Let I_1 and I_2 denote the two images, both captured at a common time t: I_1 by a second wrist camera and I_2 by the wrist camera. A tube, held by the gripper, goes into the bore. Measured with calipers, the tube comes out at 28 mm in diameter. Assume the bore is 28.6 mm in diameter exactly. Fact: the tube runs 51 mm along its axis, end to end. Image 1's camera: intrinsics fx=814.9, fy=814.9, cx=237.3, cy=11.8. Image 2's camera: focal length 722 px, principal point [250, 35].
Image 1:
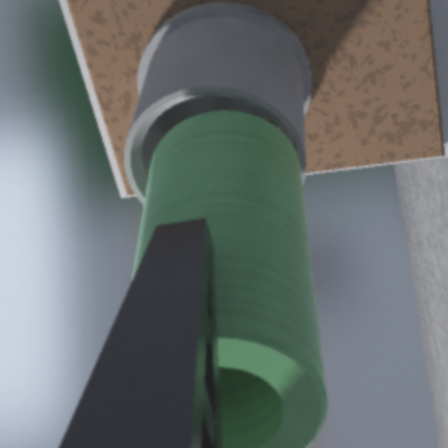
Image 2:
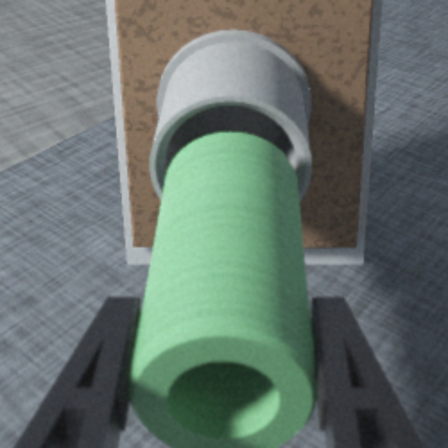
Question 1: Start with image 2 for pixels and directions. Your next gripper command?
Tilt the tube's rear end 3° to the near side, pivoting on its tip. Shift the tube 2.4 mm to the near side. Then push it straight in.
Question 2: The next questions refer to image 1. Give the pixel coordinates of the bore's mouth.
[214, 165]
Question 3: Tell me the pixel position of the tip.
[225, 174]
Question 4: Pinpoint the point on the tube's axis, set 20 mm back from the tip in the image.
[223, 248]
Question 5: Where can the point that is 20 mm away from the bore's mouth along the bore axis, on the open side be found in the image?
[205, 236]
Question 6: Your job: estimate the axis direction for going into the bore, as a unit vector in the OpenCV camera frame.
[0.05, -0.44, 0.90]
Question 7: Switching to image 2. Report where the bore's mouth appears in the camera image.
[230, 168]
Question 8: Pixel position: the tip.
[231, 188]
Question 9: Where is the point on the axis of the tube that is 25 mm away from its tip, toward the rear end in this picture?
[228, 273]
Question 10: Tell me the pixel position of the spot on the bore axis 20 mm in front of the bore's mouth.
[227, 226]
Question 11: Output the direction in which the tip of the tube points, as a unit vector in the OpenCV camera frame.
[0.00, -0.42, 0.91]
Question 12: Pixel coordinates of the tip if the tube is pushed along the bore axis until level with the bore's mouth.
[232, 178]
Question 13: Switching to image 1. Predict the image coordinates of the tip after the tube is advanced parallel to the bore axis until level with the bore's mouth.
[226, 162]
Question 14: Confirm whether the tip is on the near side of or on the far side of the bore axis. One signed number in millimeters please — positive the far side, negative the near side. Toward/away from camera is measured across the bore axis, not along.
-0.9
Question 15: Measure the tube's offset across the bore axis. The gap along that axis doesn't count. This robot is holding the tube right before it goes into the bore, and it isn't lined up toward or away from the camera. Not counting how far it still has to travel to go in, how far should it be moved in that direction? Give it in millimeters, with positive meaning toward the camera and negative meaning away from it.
-0.9 mm
